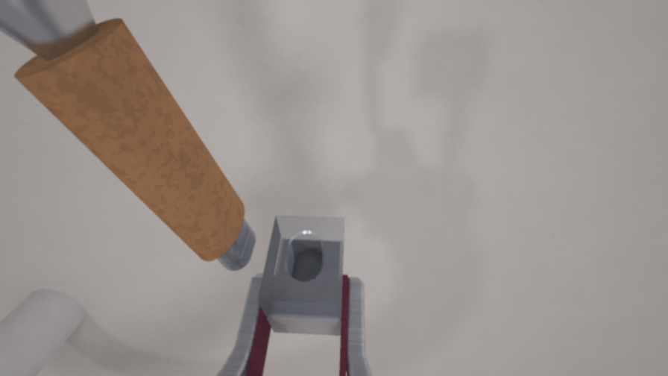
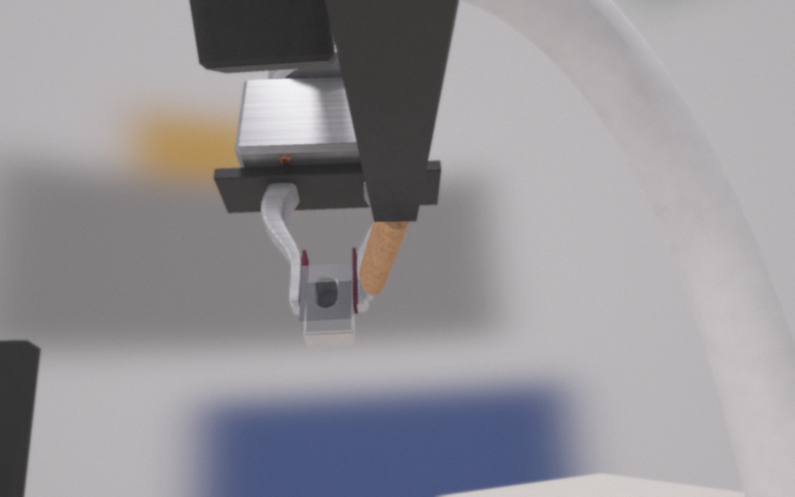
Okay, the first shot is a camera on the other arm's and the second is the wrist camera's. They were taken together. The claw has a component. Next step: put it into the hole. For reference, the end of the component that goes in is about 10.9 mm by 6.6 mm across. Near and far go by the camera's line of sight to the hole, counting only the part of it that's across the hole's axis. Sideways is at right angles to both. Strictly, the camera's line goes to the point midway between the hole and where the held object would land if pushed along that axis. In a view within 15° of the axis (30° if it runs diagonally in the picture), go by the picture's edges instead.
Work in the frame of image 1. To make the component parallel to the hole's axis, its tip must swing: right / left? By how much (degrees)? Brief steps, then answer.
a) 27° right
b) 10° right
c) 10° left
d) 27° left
Tip at (240, 250)
30 mm back along its center line: (162, 154)
If it were straight, that would be at (196, 155)
The difference has a component of 34.2 px left
At about 6.76 px/mm, that's 34.2 / 6.76 = 5.1 mm
Its back end leans asin(5.1 / 30) = 10° that way, so its tip points right
=> c
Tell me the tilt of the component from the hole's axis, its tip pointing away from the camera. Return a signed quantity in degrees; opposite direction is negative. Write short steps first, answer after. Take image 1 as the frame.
Tip at (240, 250)
30 mm back along its center line: (162, 154)
If it were straight, that would be at (196, 155)
The difference has a component of 12.6 px away from the camera
At about 3.98 px/mm, that's 12.6 / 3.98 = 3.2 mm
Its back end leans asin(3.2 / 30) = 6° that way, so its tip points toward the camera
=> -6
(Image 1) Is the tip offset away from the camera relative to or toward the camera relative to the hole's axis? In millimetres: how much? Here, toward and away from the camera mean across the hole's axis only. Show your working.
Image 1: tip at (240, 250), hole at (305, 254)
Image 2: tip at (368, 287), hole at (325, 291)
Let g be the gap along the axis, d the offset away from image 1's camera, and s the offset to the right in image 1
s ≈ -13.6 mm
In image 1 it looks 3.6 mm out along the axis: 0.49 g + 0.86 d + 0.17 s = 3.6
In image 2 it looks -1.6 mm out along the axis: 0.5 g - 0.84 d - 0.22 s = -1.6
Solving: g = 1.2 mm, d = 6.2 mm
=> Away, 6.2 mm
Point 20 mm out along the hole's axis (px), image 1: (297, 201)
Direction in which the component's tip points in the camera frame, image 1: [0.20, 0.67, 0.72]
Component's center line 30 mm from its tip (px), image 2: (384, 240)
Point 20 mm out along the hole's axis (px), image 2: (319, 261)
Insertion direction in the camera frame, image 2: [-0.01, 0.55, 0.83]
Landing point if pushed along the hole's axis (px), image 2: (368, 289)
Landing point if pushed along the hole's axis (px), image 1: (242, 253)
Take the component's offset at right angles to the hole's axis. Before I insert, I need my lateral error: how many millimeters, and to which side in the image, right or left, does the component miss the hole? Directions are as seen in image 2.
14.9 mm, right
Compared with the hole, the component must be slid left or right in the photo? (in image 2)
Left
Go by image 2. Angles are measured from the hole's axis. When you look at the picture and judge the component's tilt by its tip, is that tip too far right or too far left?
The tip is too far left.
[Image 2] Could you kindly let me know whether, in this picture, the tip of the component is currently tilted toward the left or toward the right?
The tip is tilted toward the left.
